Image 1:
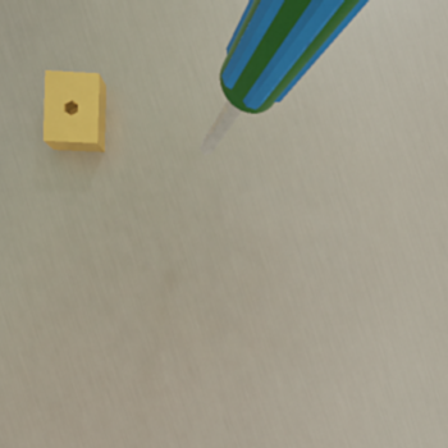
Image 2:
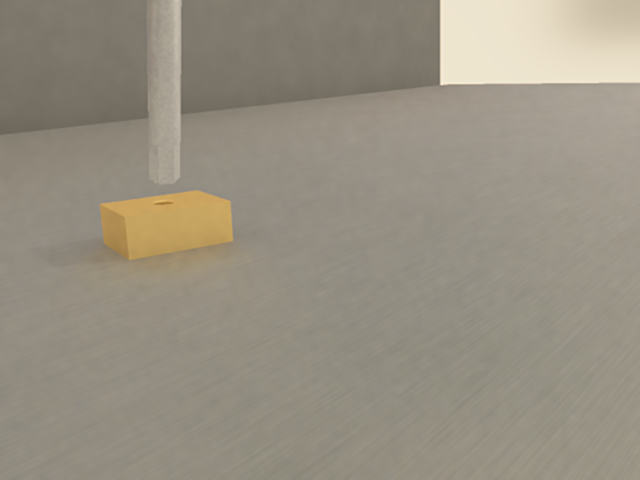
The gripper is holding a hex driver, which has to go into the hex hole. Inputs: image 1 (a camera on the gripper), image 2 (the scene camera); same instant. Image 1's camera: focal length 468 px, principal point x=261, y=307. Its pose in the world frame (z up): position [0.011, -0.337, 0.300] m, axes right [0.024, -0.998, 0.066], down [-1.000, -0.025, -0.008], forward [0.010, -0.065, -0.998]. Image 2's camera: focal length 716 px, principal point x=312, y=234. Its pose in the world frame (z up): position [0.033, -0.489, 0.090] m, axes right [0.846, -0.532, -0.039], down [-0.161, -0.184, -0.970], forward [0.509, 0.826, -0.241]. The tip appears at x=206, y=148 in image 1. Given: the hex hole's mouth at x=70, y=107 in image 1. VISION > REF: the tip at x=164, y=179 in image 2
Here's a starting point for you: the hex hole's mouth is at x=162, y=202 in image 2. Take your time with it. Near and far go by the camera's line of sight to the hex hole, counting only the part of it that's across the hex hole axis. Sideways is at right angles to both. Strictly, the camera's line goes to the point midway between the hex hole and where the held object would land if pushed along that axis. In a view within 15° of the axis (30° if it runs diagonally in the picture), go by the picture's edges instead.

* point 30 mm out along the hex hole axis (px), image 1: x=49, y=80
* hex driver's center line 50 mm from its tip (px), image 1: x=231, y=109
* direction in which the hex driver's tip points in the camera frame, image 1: [-0.32, -0.01, 0.95]
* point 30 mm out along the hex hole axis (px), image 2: x=155, y=117
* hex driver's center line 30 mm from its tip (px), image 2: x=164, y=56
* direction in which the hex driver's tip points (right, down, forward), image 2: [-0.09, 0.89, 0.45]
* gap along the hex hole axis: 20.5 mm
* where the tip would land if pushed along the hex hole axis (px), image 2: x=171, y=260
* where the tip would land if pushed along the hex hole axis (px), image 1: x=208, y=161

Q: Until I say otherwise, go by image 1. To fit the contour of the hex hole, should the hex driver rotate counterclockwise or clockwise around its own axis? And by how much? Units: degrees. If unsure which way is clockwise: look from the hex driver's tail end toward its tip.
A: counterclockwise, 15°

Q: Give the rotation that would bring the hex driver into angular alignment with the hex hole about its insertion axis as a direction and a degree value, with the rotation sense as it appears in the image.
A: anticlockwise 15 deg

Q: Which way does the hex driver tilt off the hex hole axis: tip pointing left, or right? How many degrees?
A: left, 13°

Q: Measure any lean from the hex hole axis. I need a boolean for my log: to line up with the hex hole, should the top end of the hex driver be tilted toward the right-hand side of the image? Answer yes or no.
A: no

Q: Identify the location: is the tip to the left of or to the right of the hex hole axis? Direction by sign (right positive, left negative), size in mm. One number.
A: 53.2

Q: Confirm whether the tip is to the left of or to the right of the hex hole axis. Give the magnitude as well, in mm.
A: right, 53.2 mm

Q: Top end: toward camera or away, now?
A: toward

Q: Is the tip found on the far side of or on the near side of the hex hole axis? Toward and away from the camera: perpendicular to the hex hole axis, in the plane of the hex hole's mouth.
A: near side

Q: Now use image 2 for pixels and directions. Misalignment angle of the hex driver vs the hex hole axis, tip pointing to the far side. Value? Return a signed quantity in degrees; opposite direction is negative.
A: 14

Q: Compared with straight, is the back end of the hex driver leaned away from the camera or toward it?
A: Toward the camera

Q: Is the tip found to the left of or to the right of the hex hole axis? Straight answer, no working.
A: right

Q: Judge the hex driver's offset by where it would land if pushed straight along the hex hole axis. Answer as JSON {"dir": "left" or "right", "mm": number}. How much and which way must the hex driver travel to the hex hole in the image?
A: {"dir": "left", "mm": 1.1}
